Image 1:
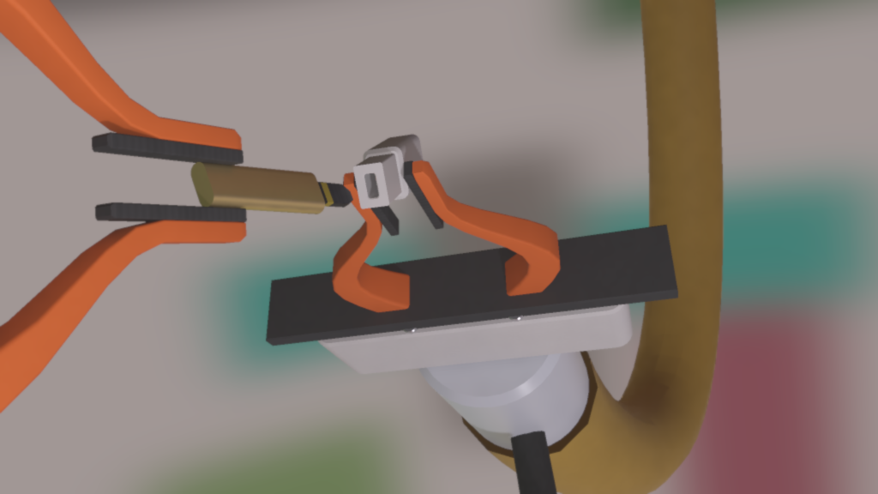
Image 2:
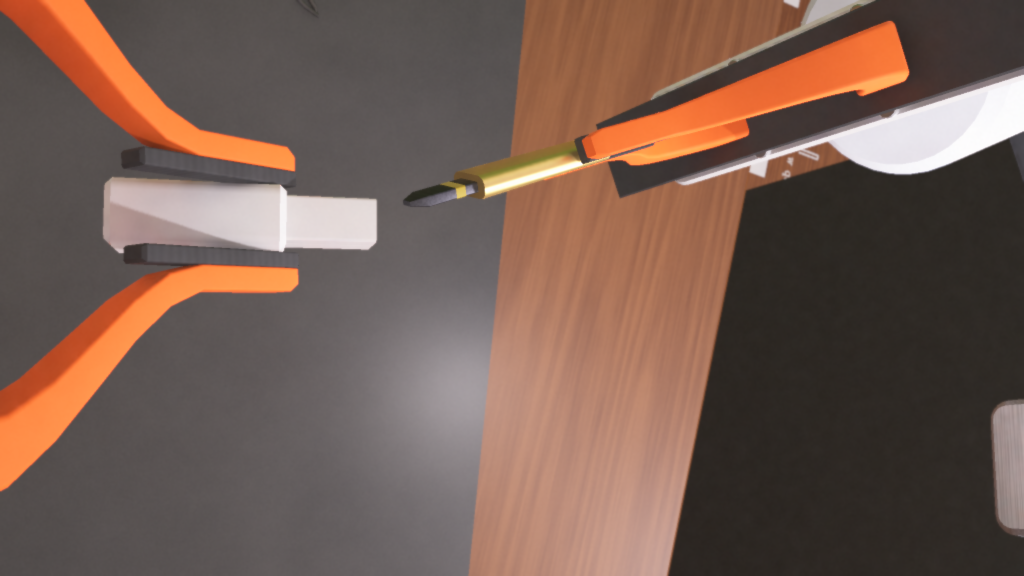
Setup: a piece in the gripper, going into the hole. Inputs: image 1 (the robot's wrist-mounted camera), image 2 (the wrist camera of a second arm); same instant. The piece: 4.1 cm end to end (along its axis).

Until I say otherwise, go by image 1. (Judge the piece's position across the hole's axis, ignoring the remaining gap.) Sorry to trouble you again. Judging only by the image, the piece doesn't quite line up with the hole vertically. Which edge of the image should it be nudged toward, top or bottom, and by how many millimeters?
Top, 1.3 mm
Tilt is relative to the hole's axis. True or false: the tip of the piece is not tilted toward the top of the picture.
True
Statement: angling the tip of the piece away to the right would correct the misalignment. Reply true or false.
false
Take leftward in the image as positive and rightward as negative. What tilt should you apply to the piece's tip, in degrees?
22°
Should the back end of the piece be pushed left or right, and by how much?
Right, 22°
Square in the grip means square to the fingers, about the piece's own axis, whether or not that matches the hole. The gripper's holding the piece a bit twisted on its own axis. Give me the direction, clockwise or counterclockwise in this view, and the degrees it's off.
Counterclockwise, 21°
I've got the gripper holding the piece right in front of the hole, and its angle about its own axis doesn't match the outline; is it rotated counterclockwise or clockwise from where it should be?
It's rotated 21° counterclockwise from where it should be.
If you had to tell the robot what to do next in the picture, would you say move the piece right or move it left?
I'd say move it right.
